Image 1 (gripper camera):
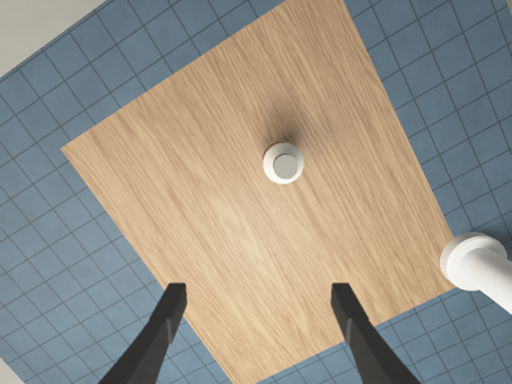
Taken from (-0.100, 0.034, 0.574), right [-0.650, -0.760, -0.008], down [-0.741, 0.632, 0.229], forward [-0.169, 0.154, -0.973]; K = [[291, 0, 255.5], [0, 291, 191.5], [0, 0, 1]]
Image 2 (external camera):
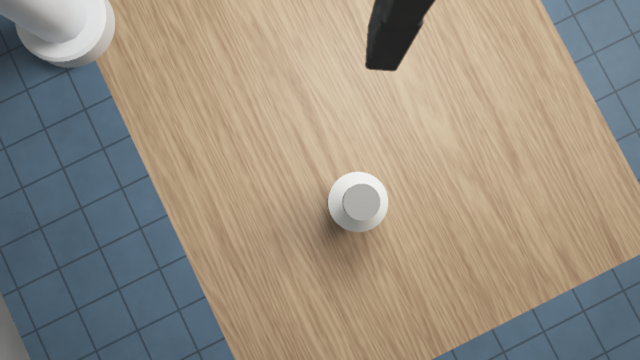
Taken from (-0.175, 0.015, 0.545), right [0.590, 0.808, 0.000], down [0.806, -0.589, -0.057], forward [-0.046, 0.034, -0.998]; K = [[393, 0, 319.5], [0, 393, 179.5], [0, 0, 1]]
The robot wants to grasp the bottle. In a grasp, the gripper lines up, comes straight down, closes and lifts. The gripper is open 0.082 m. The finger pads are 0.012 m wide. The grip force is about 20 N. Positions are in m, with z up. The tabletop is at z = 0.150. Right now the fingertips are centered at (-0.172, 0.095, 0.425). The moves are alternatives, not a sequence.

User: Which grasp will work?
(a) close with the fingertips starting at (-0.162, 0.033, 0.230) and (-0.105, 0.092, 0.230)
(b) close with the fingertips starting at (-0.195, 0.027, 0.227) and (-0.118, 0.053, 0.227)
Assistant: (b)

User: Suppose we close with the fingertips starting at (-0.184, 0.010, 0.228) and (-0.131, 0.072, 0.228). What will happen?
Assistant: It's held firmly, and lifts cleanly.

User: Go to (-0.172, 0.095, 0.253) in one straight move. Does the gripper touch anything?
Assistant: No

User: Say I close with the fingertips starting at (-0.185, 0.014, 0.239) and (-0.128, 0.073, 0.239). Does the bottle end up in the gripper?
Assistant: Yes.

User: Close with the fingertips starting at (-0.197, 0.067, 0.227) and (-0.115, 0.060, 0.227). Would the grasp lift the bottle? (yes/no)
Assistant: no

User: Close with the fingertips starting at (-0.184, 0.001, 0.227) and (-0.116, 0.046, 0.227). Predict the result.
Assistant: It slips out of the fingers as they lift.

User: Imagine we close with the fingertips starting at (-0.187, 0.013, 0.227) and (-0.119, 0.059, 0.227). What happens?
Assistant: It's held firmly, and lifts cleanly.

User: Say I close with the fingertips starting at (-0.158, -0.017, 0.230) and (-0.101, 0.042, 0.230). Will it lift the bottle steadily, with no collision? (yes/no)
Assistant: no

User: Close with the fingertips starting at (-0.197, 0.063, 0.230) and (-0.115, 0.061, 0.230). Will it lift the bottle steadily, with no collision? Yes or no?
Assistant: No

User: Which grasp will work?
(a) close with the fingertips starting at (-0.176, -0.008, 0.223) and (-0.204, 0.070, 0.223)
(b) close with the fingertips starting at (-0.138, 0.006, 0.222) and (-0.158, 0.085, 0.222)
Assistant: (b)

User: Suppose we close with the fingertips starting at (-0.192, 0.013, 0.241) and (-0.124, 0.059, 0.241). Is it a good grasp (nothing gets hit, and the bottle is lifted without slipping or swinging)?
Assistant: Yes
